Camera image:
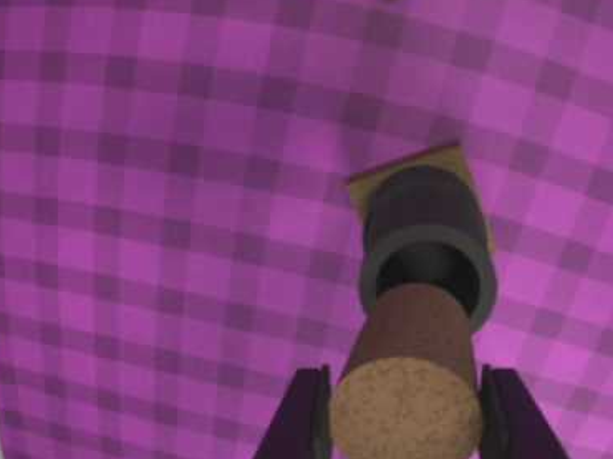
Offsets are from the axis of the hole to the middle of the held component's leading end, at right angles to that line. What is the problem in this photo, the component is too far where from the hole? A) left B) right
A
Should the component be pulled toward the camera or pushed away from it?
pulled
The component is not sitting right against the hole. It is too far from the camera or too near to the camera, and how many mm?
Too far from the camera, by 2.9 mm.
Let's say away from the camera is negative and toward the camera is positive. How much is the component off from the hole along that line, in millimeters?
-2.9 mm
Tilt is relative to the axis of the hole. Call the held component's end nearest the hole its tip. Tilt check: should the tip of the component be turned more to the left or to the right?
left
